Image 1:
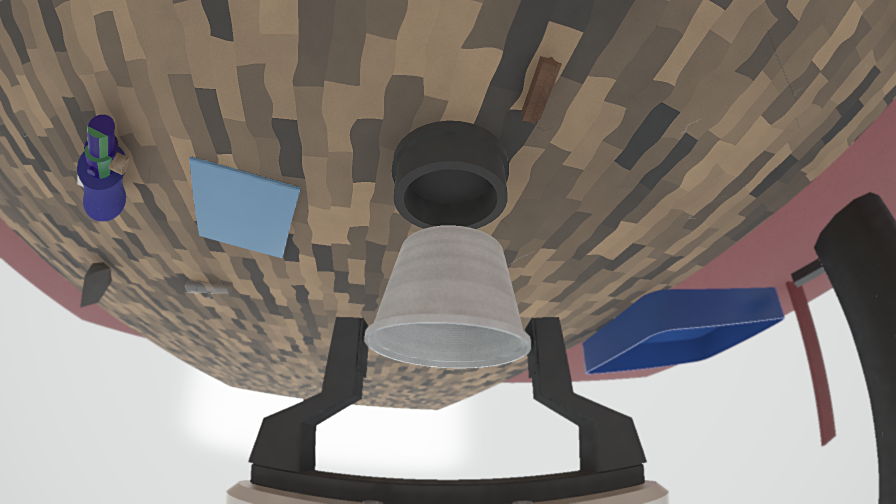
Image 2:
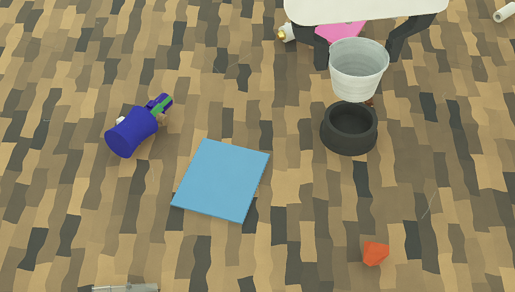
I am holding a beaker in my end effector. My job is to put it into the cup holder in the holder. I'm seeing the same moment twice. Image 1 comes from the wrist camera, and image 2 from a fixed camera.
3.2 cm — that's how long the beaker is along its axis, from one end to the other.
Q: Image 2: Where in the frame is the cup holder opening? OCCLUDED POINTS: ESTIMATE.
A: [351, 118]
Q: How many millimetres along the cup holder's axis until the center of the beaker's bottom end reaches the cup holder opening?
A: 27.4 mm
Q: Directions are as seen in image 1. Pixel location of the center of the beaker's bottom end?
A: [452, 254]
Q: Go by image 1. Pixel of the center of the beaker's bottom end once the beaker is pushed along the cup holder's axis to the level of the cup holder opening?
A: [451, 190]
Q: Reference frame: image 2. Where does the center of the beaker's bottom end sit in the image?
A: [353, 88]
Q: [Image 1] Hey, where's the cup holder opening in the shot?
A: [450, 201]
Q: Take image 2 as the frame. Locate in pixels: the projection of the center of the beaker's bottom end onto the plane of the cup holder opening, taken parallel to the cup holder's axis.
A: [349, 113]
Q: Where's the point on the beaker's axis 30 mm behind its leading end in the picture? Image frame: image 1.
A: [447, 343]
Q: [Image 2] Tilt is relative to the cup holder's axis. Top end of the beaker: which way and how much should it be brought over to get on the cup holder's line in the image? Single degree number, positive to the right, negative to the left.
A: 3°
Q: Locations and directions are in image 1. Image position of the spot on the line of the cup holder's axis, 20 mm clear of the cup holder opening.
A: [450, 245]
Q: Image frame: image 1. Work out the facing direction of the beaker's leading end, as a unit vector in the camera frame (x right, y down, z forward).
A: [0.05, -0.86, 0.51]
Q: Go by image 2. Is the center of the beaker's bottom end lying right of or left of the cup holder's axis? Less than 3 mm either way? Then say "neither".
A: neither
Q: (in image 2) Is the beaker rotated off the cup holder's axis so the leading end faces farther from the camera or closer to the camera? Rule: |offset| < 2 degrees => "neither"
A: neither
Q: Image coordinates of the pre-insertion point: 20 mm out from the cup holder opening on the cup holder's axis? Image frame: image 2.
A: [354, 100]
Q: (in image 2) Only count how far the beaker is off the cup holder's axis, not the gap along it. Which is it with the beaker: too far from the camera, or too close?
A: Too far from the camera, 6.0 mm.
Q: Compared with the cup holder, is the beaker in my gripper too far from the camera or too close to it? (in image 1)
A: It's too close to the camera.
